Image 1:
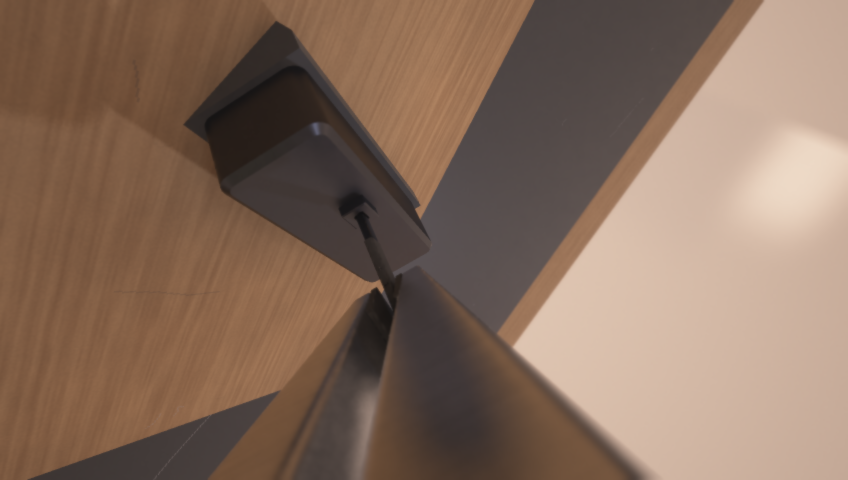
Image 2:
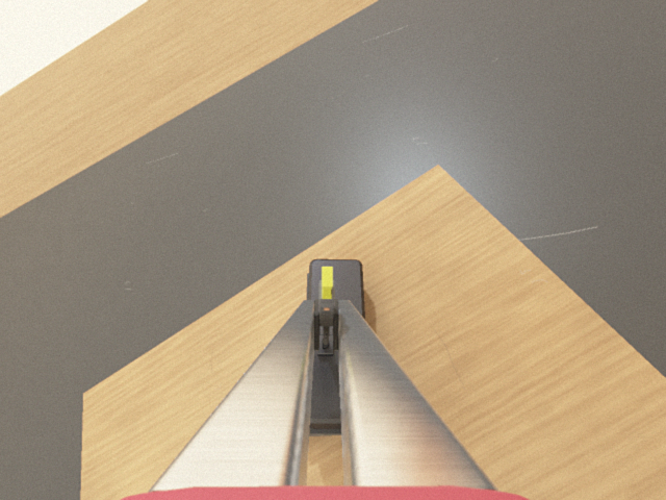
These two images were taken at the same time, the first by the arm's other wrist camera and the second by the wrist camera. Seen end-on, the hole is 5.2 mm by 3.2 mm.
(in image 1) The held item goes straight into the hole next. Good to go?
Yes. It's lined up and straight, so push it straight in.
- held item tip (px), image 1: (361, 217)
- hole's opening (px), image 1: (361, 217)
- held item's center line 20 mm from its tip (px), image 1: (385, 274)
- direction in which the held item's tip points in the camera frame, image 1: [-0.39, -0.81, 0.45]
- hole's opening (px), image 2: (325, 343)
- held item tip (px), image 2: (325, 343)
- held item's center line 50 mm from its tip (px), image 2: (326, 302)
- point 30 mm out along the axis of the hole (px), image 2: (325, 321)
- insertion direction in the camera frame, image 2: [-0.02, 0.53, 0.84]
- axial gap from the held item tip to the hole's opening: 0.000 m
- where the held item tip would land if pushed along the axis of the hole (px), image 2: (325, 343)
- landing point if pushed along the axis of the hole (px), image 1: (361, 217)
